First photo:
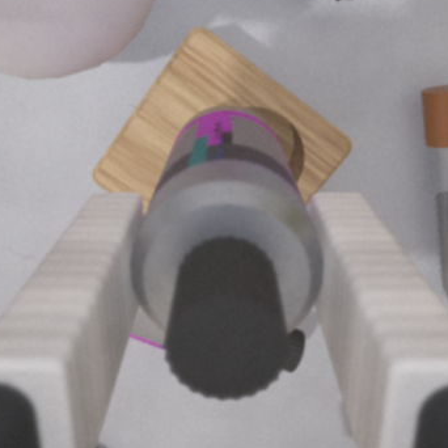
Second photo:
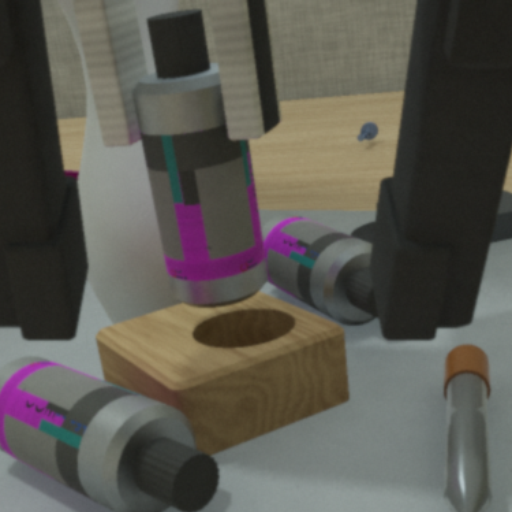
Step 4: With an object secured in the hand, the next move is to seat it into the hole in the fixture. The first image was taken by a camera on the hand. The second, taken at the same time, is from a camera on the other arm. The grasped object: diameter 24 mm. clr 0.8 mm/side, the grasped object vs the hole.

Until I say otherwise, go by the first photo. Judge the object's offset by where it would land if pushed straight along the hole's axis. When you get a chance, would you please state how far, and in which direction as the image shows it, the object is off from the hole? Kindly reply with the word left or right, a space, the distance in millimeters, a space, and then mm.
left 6.2 mm

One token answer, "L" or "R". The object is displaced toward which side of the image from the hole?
L

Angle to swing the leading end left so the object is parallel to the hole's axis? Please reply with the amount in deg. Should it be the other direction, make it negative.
0

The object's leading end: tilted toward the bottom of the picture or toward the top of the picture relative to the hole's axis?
Up

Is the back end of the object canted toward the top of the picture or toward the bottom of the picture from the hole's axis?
Down

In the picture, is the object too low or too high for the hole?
It's too high in the picture.

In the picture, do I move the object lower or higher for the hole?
Move it lower in the picture.
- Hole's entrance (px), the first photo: (252, 158)
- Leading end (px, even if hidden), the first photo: (226, 156)
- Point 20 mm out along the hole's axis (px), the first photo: (257, 183)
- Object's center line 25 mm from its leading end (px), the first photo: (226, 197)
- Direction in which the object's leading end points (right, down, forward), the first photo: [0.01, -0.29, 0.96]
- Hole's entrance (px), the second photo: (243, 327)
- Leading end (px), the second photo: (220, 291)
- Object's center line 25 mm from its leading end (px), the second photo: (203, 192)
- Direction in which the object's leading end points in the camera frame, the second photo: [0.15, 0.87, 0.48]
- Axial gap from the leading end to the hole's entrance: 8.2 mm
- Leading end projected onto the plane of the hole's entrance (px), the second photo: (225, 322)
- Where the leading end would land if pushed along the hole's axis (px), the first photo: (226, 148)
